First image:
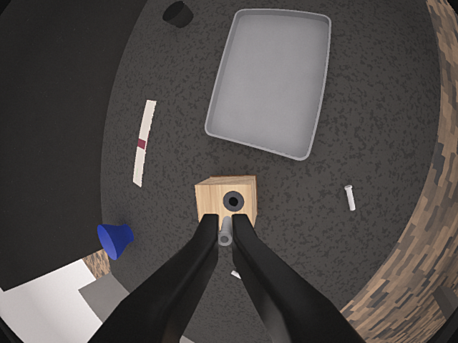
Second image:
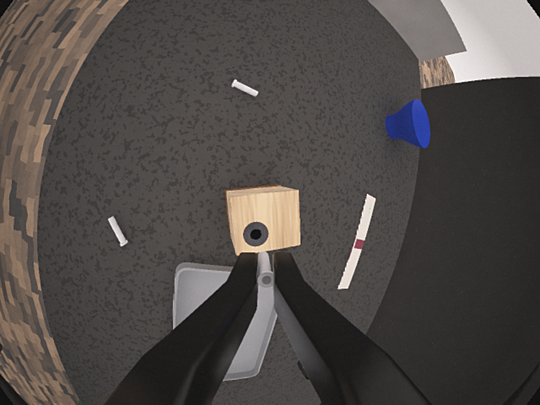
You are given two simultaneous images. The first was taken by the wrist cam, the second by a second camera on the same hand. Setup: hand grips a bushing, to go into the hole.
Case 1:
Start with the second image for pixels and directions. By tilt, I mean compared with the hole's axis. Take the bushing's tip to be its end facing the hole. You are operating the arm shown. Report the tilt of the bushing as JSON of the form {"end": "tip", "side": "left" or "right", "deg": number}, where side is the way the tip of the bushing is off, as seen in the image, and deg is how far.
{"end": "tip", "side": "right", "deg": 10}
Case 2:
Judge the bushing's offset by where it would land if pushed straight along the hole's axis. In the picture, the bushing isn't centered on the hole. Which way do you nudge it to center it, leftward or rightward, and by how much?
Rightward, 4.7 mm
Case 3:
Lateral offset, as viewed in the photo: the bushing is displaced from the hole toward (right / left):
Left
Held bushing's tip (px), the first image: [227, 220]
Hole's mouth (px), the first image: [233, 201]
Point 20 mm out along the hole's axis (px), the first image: [227, 209]
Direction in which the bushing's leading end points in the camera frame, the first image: [0.05, -0.12, 0.99]
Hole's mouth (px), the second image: [256, 234]
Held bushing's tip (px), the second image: [263, 256]
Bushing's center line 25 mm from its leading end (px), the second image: [266, 278]
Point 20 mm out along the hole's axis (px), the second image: [262, 243]
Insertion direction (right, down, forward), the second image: [-0.27, -0.14, 0.95]
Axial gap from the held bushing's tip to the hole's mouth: 40.6 mm
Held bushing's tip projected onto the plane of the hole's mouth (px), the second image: [250, 235]
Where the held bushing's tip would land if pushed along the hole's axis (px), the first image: [238, 202]
